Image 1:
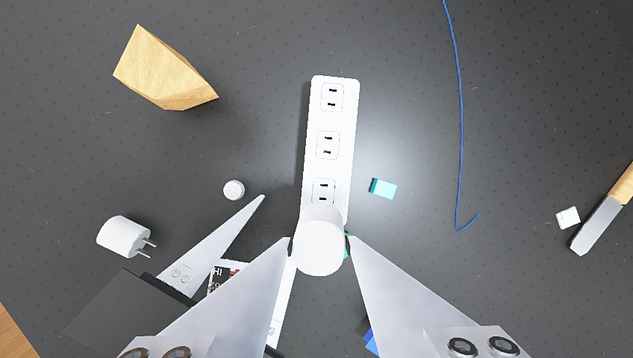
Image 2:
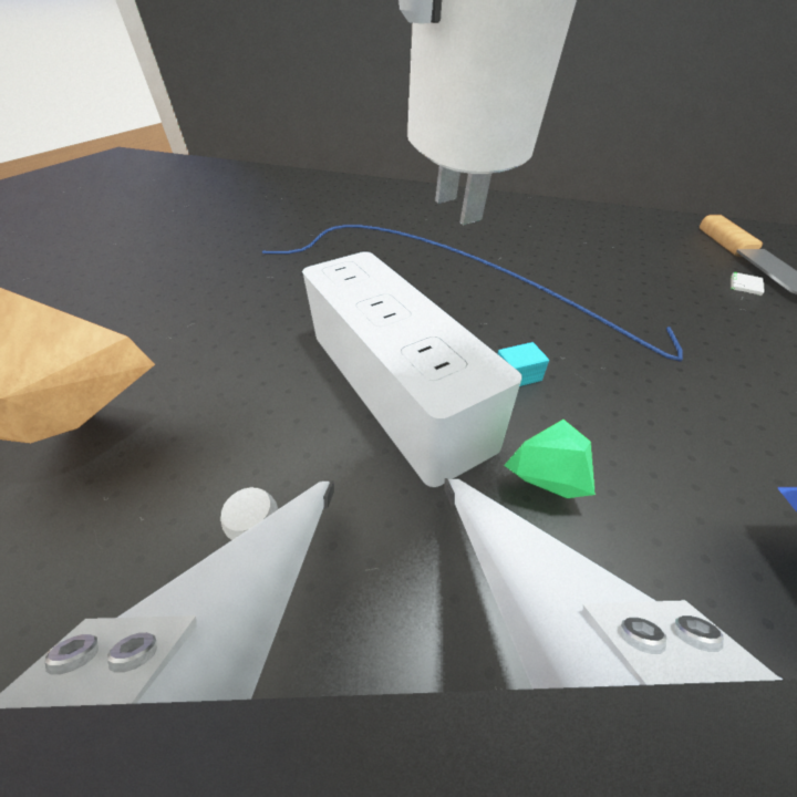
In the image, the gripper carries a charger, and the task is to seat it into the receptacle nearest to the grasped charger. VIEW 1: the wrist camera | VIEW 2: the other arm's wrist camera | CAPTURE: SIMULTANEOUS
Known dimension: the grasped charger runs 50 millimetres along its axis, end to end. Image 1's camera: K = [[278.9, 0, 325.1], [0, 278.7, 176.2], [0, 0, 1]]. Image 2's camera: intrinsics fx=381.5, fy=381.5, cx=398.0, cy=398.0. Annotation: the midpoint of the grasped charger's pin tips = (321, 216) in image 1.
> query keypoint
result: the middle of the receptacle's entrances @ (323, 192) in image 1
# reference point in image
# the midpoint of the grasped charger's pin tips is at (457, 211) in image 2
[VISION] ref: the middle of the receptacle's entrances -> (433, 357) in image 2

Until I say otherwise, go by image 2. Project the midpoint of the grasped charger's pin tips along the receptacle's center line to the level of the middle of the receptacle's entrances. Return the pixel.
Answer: (442, 374)
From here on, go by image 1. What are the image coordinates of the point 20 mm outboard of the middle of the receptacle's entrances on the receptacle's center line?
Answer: (324, 194)
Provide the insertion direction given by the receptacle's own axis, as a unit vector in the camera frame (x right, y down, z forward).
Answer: [-0.04, -0.05, 1.00]
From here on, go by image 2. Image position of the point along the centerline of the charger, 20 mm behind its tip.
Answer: (470, 130)
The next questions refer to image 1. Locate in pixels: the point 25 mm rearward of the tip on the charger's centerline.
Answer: (319, 230)
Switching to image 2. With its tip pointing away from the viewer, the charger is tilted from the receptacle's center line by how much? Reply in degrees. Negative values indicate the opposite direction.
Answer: 8
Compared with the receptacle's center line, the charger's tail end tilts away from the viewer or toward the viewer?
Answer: toward
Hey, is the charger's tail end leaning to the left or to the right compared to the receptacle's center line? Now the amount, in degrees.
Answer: 4° right
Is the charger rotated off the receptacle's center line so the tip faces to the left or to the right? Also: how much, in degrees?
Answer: 4° left
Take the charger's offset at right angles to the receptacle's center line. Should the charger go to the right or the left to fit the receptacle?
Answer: It should go to the left.
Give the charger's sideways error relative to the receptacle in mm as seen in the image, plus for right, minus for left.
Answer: +4.5 mm
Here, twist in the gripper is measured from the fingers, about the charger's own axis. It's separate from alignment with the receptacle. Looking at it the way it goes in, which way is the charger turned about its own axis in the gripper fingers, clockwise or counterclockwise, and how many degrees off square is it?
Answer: 8° clockwise
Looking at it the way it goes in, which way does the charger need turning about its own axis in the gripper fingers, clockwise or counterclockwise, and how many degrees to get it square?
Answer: 8° counterclockwise
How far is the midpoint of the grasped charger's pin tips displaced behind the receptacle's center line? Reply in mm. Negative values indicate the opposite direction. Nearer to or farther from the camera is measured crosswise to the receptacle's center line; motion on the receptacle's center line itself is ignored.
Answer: -10.3
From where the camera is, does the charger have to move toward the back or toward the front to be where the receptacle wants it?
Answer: back
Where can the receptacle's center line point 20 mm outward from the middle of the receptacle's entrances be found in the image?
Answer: (435, 316)
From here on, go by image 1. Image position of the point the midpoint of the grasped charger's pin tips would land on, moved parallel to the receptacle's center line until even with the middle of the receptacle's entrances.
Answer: (319, 203)
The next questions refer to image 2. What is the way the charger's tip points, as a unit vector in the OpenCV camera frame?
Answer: [-0.03, 0.58, 0.81]
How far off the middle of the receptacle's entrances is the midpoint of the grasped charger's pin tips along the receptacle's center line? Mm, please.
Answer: 62.5 mm
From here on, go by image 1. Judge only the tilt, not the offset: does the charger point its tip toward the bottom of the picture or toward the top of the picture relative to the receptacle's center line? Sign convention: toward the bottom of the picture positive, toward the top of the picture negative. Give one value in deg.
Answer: -9
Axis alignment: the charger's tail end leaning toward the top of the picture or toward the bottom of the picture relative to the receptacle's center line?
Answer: down
